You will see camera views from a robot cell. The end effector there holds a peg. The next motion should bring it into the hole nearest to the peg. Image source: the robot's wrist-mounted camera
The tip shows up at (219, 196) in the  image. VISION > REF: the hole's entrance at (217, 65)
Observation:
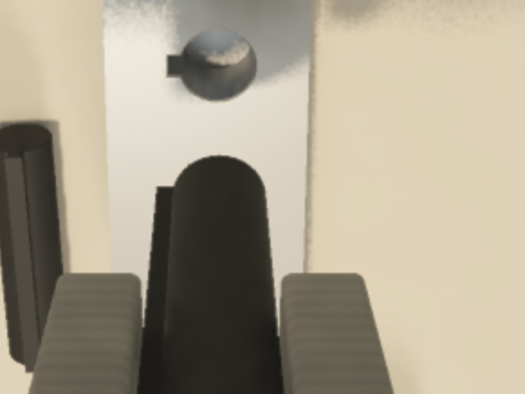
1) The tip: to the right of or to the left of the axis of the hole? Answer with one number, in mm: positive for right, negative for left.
0.0

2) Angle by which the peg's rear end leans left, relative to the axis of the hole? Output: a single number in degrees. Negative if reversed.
0

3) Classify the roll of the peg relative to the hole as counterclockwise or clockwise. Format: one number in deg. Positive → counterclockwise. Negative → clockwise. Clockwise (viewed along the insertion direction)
0
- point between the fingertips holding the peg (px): (211, 349)
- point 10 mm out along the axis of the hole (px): (217, 87)
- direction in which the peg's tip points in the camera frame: [0.00, -0.30, 0.95]
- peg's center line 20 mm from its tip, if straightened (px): (219, 273)
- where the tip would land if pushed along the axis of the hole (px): (217, 65)
